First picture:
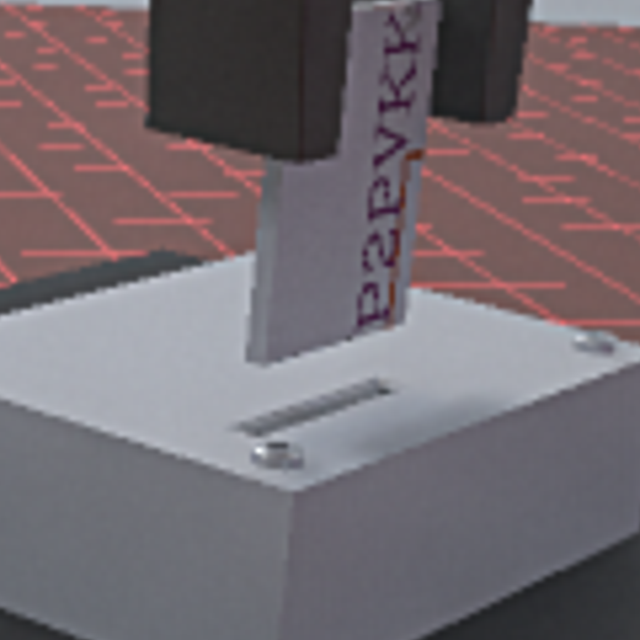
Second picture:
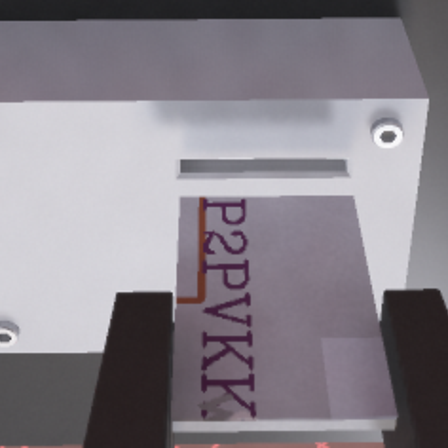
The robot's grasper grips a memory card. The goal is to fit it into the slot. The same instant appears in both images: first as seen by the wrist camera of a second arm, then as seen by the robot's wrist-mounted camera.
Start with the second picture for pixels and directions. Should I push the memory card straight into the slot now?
Yes. It's lined up and straight, so slide it straight in.
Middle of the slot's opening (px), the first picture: (321, 406)
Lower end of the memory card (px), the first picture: (328, 342)
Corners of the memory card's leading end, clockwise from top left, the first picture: (244, 362), (387, 319), (405, 324), (263, 367)
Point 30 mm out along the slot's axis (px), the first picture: (353, 94)
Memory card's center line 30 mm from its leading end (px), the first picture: (360, 27)
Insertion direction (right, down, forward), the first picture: [-0.08, 0.96, 0.25]
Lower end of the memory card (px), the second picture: (266, 200)
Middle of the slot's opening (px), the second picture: (264, 168)
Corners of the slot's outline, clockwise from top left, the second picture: (179, 162), (348, 161), (347, 174), (180, 175)
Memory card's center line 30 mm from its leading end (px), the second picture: (282, 407)
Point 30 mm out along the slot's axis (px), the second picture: (278, 355)
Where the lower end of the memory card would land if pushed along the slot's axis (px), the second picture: (264, 168)
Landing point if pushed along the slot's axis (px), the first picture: (321, 406)
